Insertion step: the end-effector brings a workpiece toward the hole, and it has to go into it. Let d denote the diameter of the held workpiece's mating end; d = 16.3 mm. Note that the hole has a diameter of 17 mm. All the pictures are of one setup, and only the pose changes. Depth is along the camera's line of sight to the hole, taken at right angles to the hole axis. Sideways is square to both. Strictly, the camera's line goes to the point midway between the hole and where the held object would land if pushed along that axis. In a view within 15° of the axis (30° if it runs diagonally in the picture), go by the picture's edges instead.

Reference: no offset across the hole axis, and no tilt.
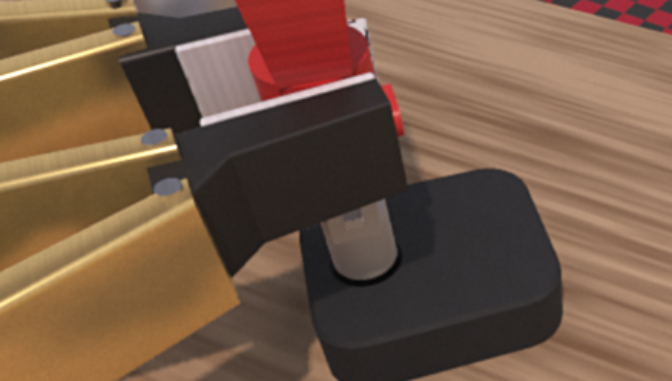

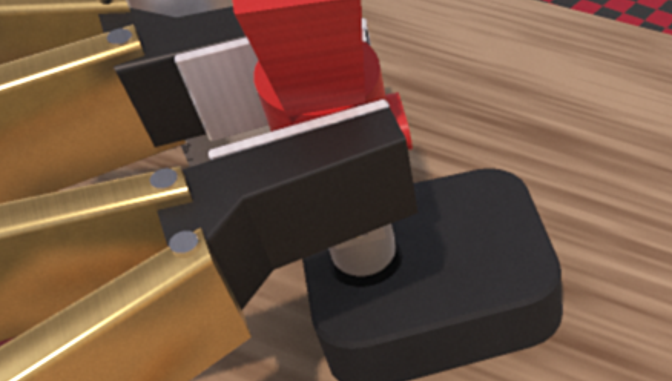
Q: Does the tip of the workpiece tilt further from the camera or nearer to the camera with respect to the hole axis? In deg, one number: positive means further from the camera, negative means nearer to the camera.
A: 9

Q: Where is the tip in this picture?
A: (363, 250)

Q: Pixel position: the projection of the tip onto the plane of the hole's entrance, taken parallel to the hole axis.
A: (366, 260)

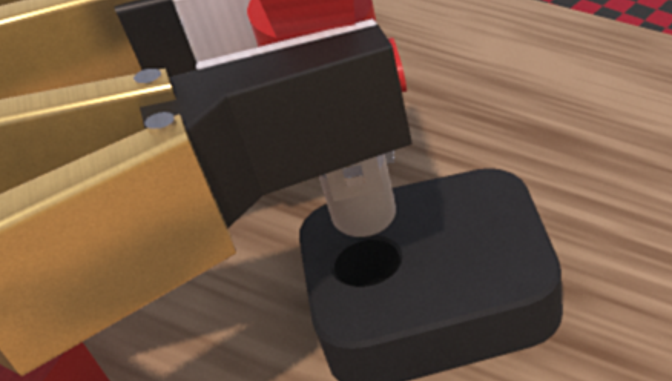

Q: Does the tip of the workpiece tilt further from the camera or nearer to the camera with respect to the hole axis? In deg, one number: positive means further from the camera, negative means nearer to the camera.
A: 4

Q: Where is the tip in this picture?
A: (364, 214)

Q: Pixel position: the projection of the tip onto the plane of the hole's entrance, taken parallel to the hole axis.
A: (372, 243)

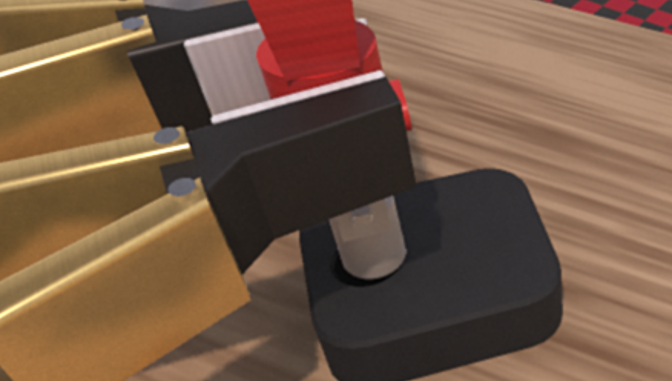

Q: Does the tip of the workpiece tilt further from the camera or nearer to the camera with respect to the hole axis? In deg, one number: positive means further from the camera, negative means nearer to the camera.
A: -2

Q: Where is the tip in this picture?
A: (374, 257)

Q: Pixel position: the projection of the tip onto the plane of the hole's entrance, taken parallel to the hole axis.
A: (375, 260)

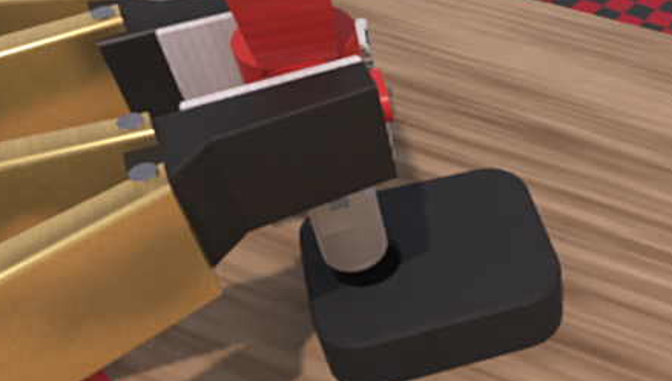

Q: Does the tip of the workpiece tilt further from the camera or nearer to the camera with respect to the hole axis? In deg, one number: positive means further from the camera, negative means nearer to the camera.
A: 0

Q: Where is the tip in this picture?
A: (355, 249)

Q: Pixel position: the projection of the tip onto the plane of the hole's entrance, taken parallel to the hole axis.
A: (360, 267)

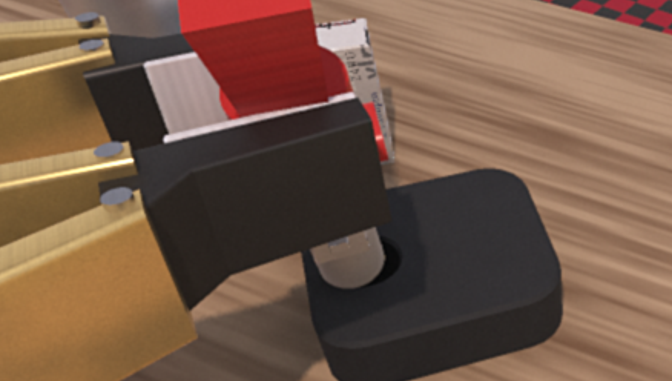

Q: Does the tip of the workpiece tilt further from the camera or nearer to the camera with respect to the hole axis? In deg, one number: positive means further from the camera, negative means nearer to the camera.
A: 9

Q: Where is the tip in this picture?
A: (352, 262)

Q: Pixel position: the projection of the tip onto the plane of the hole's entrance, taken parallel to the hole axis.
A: (355, 273)

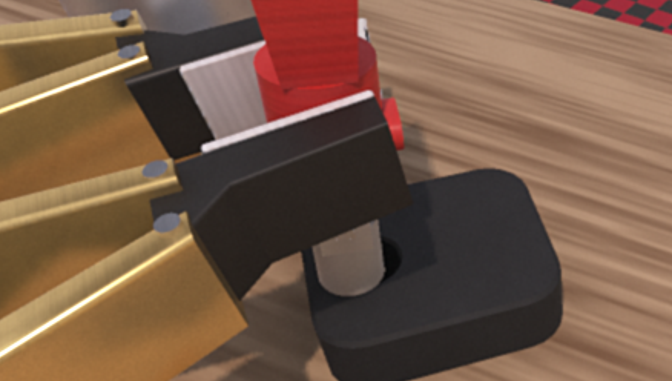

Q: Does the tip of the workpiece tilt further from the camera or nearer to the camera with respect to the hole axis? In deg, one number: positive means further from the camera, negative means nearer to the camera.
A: -2

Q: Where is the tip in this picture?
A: (351, 274)

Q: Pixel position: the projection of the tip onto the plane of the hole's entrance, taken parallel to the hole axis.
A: (352, 276)

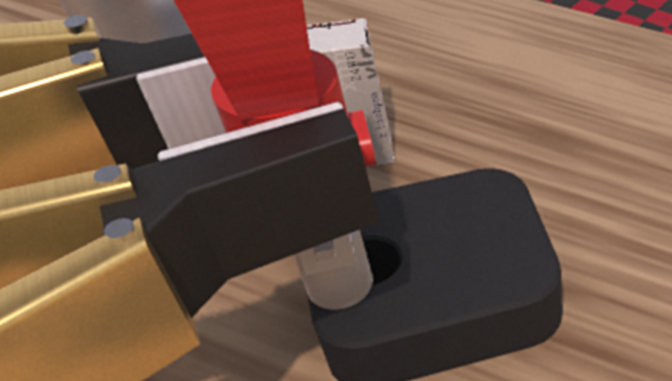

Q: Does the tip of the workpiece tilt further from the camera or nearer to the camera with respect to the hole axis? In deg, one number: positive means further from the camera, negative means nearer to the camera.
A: 0

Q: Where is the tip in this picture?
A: (340, 286)

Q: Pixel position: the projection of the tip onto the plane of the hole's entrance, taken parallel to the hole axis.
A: (341, 287)
